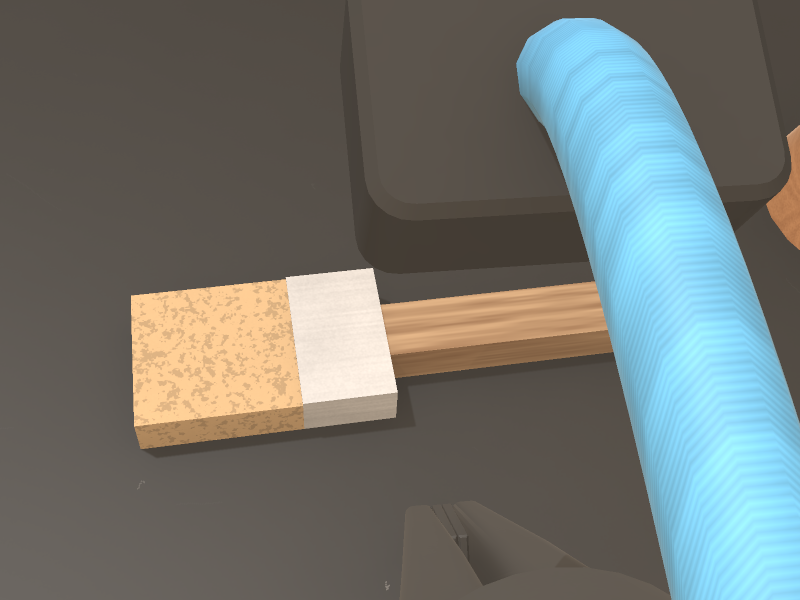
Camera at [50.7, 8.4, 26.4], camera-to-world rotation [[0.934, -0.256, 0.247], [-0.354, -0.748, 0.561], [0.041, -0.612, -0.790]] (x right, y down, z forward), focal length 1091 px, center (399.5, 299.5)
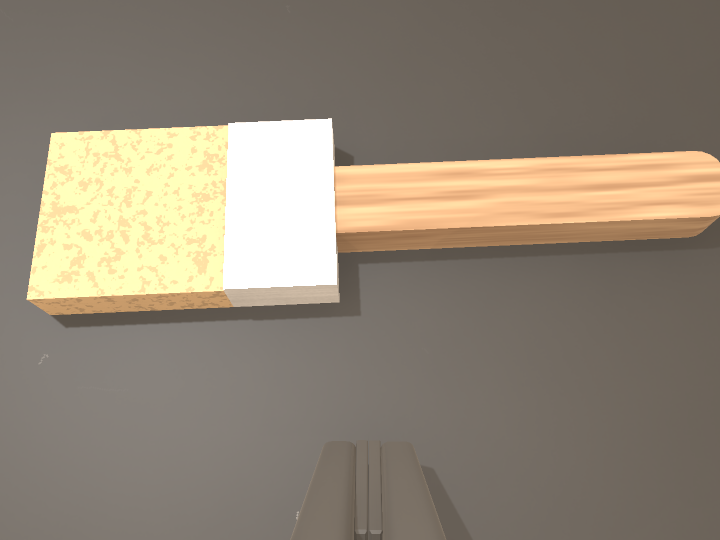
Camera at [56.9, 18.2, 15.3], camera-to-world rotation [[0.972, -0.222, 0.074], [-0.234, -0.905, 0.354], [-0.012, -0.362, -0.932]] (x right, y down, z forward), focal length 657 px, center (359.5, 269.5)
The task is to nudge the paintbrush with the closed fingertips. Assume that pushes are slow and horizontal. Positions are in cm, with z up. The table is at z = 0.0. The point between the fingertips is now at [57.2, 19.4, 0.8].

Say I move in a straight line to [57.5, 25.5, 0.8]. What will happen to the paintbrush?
It slides along with almost no turn.

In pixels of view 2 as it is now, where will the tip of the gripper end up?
[324, 209]

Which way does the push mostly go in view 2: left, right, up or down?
up

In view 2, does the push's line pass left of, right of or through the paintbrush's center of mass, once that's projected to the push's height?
Through it

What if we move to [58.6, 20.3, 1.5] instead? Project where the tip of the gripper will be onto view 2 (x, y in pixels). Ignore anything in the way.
[426, 397]

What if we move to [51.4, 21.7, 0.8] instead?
[88, 418]
